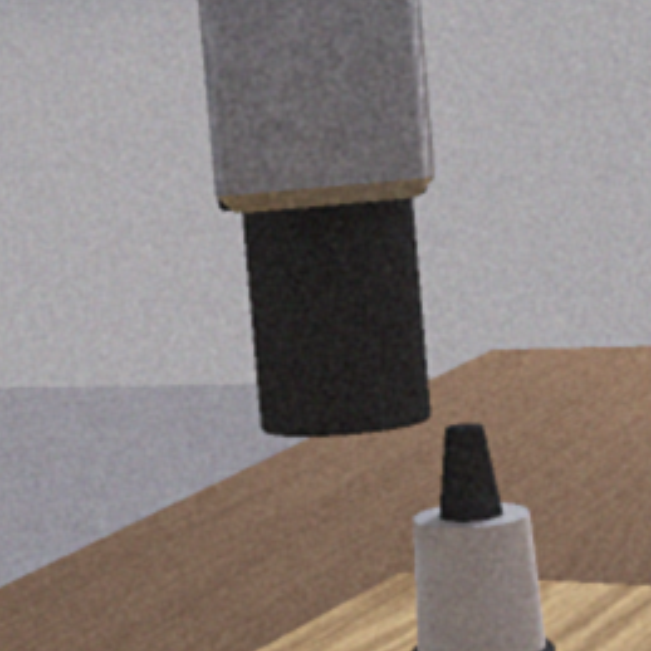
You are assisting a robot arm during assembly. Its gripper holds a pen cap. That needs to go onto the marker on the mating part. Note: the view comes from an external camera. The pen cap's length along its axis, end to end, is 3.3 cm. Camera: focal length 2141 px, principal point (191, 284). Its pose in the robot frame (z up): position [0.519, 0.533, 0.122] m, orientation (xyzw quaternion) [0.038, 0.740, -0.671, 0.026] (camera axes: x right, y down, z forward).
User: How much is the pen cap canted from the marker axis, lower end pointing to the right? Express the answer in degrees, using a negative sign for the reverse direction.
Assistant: 0
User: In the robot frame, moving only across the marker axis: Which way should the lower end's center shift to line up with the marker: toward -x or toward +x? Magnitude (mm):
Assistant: 11.9 mm -x
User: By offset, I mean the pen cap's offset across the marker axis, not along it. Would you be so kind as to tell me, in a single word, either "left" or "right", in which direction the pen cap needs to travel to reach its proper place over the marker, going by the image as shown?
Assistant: right
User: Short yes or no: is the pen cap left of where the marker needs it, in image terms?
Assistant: Yes
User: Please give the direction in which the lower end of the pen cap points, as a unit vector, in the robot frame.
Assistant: [0.00, 0.04, -1.00]
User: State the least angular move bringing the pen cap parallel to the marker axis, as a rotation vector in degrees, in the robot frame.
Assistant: [-2, 0, 0]
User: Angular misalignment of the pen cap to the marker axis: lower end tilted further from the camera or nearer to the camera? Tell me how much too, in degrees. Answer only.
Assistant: 2 deg nearer
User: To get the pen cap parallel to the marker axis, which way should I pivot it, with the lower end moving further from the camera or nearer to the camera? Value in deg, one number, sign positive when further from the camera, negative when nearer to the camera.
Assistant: 2
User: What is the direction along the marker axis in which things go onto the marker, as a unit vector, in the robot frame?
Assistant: [0.00, 0.00, -1.00]
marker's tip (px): (464, 426)
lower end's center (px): (346, 424)
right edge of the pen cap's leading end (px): (431, 417)
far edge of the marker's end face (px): (463, 423)
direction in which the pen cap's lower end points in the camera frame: [0.09, 0.99, 0.06]
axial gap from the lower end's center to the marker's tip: 1.1 mm
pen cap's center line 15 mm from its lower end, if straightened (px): (333, 279)
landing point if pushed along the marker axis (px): (347, 434)
